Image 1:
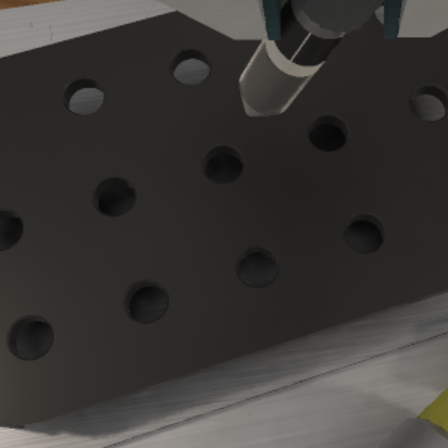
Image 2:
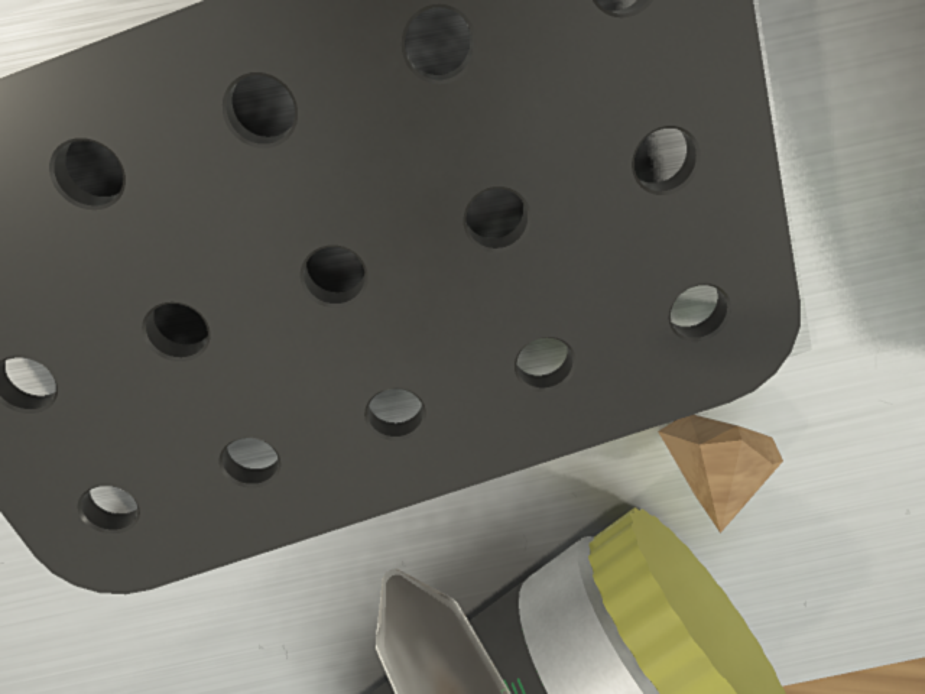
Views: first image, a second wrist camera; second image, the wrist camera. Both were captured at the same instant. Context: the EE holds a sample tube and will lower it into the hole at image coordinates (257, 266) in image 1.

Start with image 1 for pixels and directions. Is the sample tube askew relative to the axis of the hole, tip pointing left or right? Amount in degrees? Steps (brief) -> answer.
Tip at (251, 110)
30 mm back along its center line: (308, 28)
If it were straight, that would be at (245, 21)
The difference has a component of 63.1 px right
At about 6.5 px/mm, that's 63.1 / 6.5 = 9.7 mm
Its back end leans asin(9.7 / 30) = 19° that way, so its tip points left
=> Left, 19°

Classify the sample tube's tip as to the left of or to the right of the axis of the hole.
Right

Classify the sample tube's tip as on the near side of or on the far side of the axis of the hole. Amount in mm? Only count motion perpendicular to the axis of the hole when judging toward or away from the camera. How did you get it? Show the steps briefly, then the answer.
Image 1: tip at (251, 110), hole at (257, 266)
Image 2: tip at (392, 577), hole at (395, 414)
Let g be the gap along the axis, d the offset away from image 1's camera, and s the offset to the right in image 1
s ≈ 1.2 mm
In image 1 it looks 29.6 mm out along the axis: 0.25 g + 0.97 d - 0.01 s = 29.6
In image 2 it looks 19.1 mm out along the axis: 0.52 g - 0.85 d - 0.1 s = 19.1
Solving: g = 61.1 mm, d = 14.8 mm
=> Far side, 14.8 mm
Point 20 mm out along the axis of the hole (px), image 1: (255, 245)
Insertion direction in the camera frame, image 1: [-0.06, 0.21, 0.98]
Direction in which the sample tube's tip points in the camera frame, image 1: [-0.38, 0.20, 0.90]
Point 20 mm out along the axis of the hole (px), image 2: (395, 475)
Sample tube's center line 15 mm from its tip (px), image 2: (440, 670)
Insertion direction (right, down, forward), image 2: [-0.08, -0.45, 0.89]
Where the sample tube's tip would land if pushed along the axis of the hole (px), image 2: (392, 346)
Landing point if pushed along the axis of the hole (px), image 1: (258, 213)
